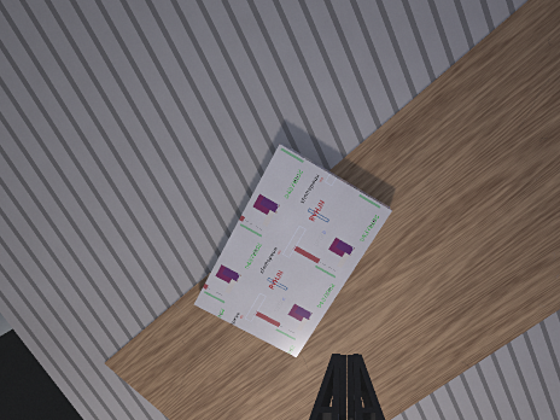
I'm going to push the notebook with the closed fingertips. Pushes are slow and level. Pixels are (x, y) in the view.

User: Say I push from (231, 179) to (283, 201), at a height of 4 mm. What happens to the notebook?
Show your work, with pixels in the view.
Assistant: In the view, it goes mostly right.
The center of mass is at (290, 256).
The push's line passes above the center of mass.
Pushing right, above the center of mass, turns it clockwise.
Answer: It slides, and turns clockwise by about 15° (seen from above).
